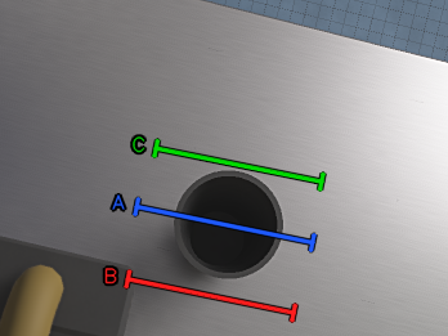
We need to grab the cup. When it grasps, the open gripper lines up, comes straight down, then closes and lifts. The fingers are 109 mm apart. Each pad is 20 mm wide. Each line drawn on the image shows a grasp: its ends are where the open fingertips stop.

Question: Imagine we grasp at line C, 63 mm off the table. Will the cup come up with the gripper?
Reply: No.
